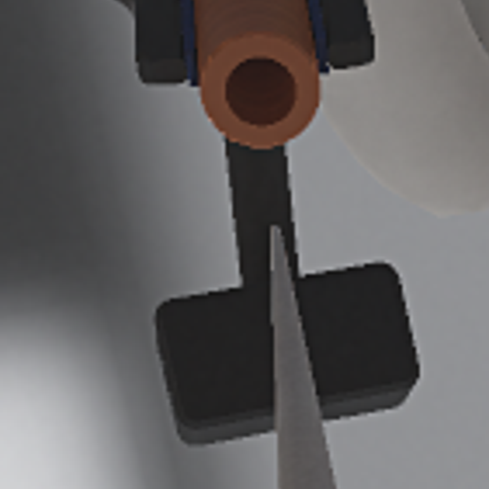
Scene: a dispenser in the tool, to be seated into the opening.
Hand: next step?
It's lined up and straight, so guide it straight in.
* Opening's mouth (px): [261, 92]
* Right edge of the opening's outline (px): [296, 88]
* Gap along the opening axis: 33.4 mm
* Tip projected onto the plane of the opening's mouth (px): [258, 94]
